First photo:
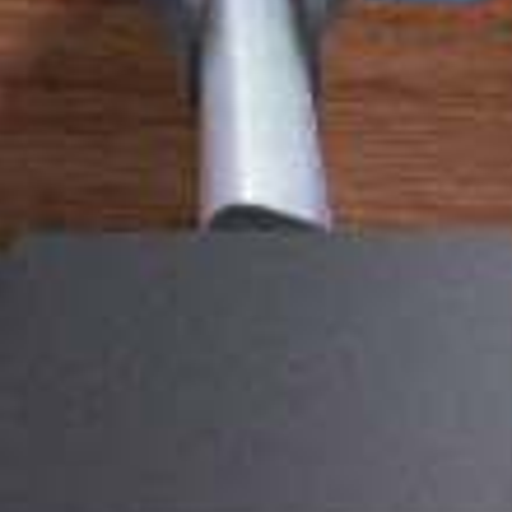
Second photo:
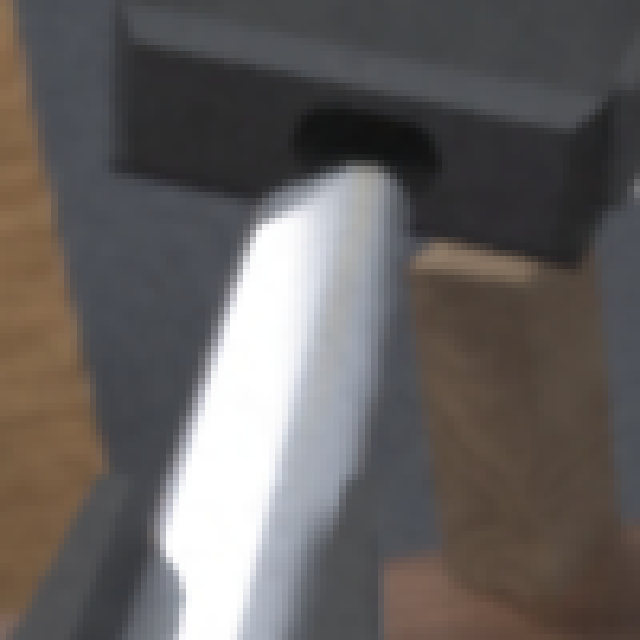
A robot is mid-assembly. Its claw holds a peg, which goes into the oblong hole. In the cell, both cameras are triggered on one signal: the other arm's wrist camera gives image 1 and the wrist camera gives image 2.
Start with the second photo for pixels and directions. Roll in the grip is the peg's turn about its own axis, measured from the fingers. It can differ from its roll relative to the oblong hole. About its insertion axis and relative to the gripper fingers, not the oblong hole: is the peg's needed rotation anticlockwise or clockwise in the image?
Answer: clockwise

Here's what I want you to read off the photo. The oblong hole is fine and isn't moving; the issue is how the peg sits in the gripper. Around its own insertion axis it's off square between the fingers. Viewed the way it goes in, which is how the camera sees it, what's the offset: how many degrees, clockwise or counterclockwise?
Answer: 19 degrees counterclockwise

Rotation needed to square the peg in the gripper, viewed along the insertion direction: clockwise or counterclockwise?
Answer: Clockwise

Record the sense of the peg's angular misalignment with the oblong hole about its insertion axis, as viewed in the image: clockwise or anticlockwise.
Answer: anticlockwise

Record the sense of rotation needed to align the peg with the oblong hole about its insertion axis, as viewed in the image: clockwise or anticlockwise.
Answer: clockwise

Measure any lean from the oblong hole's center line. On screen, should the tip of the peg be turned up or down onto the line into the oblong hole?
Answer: down

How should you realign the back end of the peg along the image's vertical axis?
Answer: Tilt it up

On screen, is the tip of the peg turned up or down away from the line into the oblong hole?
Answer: up

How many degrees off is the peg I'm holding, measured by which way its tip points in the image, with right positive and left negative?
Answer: -10°

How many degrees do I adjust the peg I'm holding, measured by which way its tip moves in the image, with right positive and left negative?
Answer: 10°

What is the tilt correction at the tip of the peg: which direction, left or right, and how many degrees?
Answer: Right, 10°

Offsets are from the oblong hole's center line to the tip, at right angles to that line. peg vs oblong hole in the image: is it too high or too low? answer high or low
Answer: low
